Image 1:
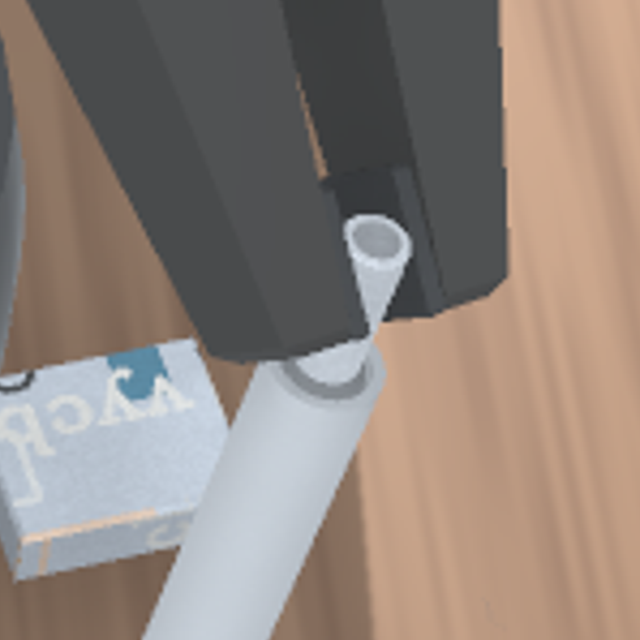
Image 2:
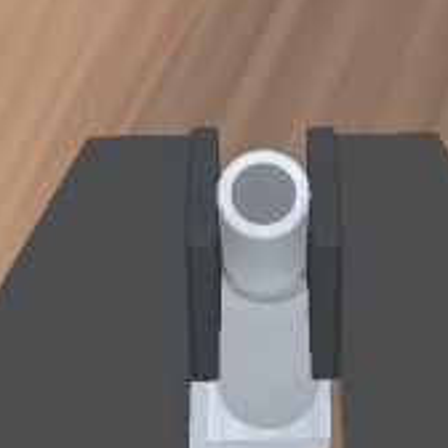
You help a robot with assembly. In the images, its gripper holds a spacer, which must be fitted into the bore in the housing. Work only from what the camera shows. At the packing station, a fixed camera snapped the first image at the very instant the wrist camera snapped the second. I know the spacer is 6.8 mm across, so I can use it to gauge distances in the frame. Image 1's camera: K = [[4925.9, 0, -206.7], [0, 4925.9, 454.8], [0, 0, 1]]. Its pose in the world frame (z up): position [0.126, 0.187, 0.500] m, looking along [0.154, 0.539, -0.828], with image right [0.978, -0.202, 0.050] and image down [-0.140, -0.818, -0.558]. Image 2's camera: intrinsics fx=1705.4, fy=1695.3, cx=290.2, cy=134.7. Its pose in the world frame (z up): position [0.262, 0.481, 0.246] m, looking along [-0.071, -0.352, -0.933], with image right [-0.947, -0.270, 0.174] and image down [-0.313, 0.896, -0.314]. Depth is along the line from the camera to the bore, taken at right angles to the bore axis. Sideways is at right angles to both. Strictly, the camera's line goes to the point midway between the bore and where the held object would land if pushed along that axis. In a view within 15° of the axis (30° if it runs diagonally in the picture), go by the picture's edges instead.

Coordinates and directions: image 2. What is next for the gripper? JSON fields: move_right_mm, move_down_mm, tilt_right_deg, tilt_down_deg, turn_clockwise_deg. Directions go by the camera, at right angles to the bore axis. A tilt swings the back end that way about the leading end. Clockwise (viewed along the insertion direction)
{"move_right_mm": 0.3, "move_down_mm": -0.5, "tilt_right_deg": 0, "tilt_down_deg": 0, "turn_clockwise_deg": 0}
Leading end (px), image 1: [326, 356]
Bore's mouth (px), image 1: [326, 362]
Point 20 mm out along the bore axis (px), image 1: [384, 228]
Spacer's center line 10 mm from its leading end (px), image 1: [355, 290]
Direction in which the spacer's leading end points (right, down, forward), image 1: [-0.19, 0.61, 0.77]
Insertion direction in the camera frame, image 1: [-0.19, 0.61, 0.77]
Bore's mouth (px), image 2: [267, 247]
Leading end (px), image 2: [264, 253]
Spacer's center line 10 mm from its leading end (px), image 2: [263, 220]
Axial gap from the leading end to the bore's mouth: 0.02 cm
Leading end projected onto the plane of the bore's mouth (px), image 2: [264, 253]
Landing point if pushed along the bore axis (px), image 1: [326, 357]
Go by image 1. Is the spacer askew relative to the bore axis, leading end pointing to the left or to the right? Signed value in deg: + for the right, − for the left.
0
